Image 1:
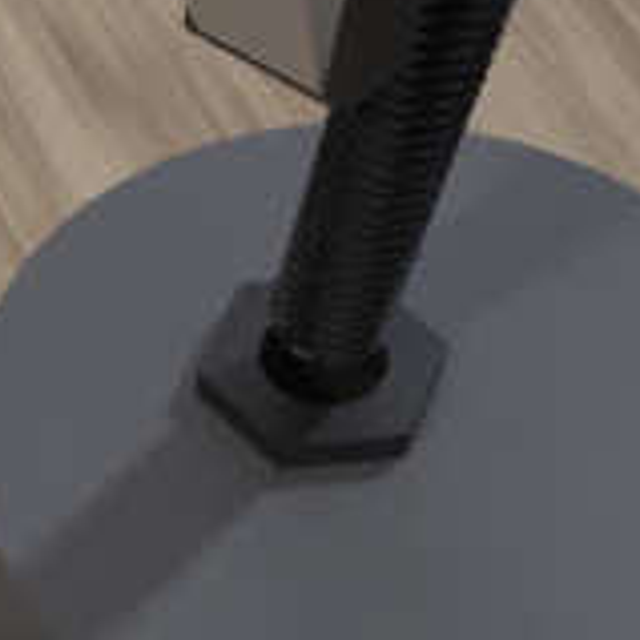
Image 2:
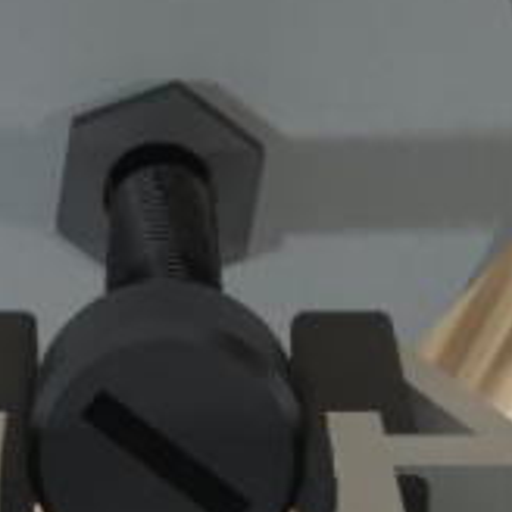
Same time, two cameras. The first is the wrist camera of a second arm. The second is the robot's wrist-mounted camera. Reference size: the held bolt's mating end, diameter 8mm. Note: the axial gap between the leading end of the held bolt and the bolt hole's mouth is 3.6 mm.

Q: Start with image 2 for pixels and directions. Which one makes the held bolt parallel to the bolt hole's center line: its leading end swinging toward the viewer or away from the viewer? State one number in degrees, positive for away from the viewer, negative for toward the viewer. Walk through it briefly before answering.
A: If it were straight, the held bolt would be seen about 24° from end-on
It's seen about 17° from end-on
Its rear end leans 24 - 17 = 7° toward the viewer, so its leading end points away from the viewer
So: -7
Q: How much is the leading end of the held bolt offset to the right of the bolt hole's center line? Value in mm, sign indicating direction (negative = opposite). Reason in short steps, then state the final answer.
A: Leading end at [162, 214], bolt hole at [159, 194]
Gap along the axis ≈ 3.6 mm
Pushed straight in, it lands at [162, 194]
Its miss has a component of 2.7 px to the right
Scale that way ≈ 13.2 px/mm
Offset = 2.7 / 13.2 = 0.2 mm
So: 0.2
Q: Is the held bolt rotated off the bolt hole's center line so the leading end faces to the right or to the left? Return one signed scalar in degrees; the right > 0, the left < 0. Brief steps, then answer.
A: Leading end at [162, 214]
30 mm back along its center line: [165, 362]
If it were straight, that would be at [166, 416]
The difference has a component of 0.6 px to the left
At about 16.55 px/mm, that's 0.6 / 16.55 = 0.0 mm
Its rear end leans asin(0.0 / 30) = 0° that way
So: 0
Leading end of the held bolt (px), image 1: [327, 320]
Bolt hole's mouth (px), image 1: [322, 356]
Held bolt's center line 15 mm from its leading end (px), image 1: [381, 161]
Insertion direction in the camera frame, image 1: [0.03, 0.57, 0.82]
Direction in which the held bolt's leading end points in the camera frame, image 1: [-0.06, 0.50, 0.86]
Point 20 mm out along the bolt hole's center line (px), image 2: [161, 314]
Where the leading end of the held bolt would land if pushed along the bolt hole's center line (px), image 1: [321, 358]
